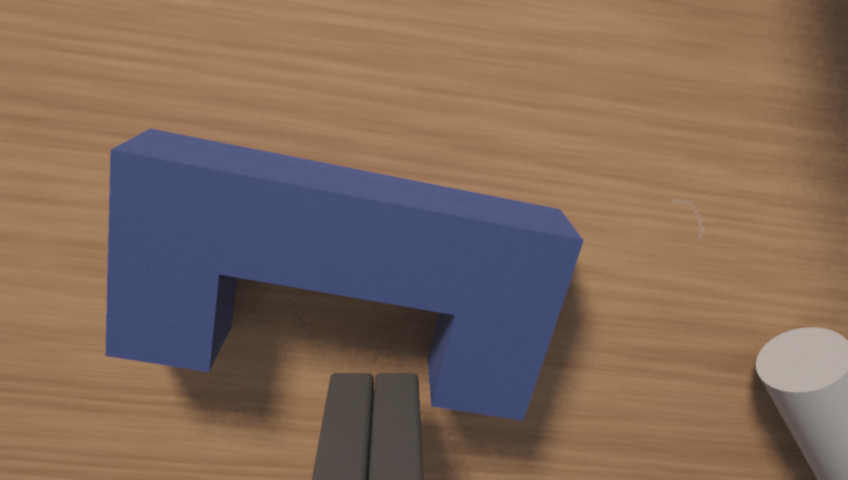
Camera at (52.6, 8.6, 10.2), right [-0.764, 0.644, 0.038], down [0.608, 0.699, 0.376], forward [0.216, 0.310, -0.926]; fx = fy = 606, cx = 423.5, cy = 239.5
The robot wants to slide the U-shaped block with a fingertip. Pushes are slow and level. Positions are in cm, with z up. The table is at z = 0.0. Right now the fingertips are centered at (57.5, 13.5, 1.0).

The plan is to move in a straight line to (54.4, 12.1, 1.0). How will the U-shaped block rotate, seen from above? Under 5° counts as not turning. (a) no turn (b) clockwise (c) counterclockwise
c
